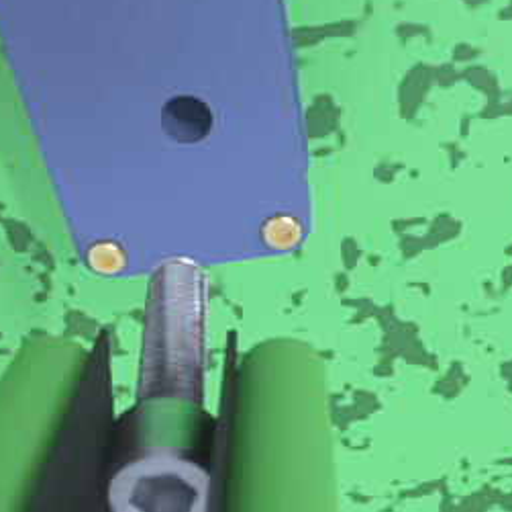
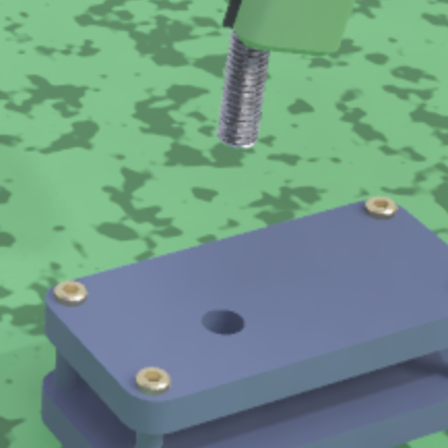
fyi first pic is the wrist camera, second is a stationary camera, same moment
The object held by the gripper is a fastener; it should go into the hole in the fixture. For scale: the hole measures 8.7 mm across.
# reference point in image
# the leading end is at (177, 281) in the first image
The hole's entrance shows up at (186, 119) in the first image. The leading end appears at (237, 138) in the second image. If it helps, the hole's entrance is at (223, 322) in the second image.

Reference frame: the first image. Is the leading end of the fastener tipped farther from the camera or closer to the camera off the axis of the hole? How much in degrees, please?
2 degrees farther
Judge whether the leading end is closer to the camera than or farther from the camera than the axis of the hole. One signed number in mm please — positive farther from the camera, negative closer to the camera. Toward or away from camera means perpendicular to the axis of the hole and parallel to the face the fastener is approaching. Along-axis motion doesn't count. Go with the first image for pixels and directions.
0.8
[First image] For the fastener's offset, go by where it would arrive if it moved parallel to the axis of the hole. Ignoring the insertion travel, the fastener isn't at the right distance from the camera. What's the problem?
It's too far from the camera.
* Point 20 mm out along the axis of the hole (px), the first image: (175, 180)
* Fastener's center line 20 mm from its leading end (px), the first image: (171, 378)
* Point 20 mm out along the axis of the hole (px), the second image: (230, 237)
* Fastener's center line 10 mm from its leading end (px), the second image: (243, 93)
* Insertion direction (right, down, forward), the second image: [-0.01, 0.88, 0.48]
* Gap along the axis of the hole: 44.0 mm
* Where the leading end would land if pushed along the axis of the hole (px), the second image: (221, 329)
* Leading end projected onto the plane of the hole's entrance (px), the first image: (200, 127)
